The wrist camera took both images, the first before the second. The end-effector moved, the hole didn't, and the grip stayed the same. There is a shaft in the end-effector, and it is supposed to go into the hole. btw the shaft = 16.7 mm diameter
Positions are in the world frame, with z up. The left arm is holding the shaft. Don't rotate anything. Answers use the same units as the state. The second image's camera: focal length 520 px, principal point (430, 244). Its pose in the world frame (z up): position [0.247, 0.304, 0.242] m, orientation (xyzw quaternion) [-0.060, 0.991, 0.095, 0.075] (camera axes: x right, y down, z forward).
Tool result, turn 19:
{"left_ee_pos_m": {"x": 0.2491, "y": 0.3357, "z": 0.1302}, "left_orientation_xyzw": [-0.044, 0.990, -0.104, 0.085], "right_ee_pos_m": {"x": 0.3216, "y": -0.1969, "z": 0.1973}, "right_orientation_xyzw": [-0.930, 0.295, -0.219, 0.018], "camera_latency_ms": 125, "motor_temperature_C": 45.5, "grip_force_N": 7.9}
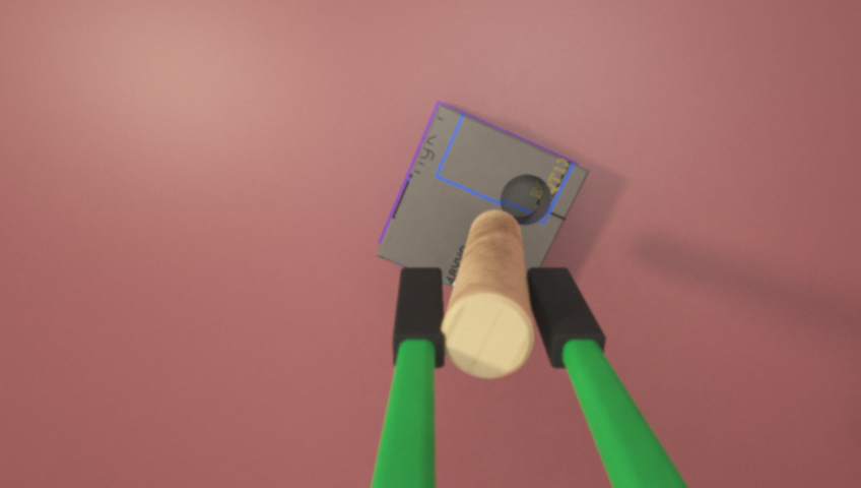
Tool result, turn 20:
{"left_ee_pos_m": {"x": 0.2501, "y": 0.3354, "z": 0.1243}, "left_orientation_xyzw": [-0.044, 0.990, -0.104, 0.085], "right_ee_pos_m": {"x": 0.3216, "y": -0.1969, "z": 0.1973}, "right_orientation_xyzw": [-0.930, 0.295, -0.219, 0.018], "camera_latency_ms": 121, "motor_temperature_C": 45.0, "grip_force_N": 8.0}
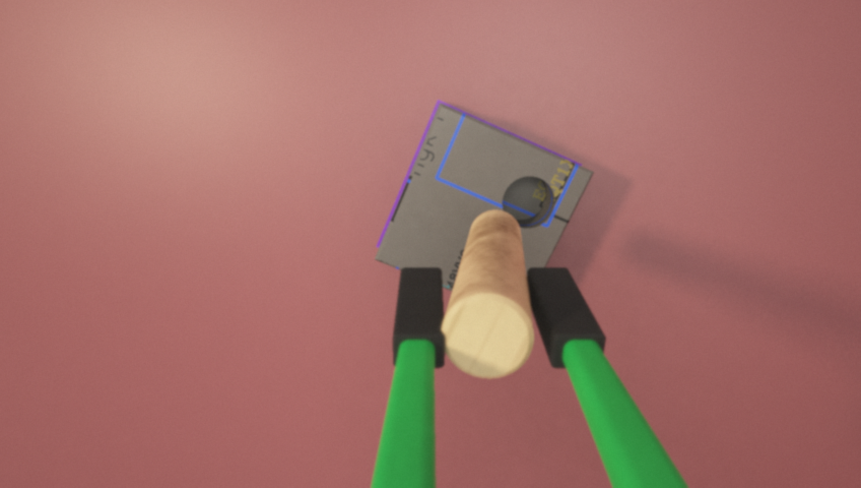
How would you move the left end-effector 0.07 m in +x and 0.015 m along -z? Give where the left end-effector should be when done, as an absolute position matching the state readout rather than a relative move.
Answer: {"x": 0.3201, "y": 0.3354, "z": 0.1093}
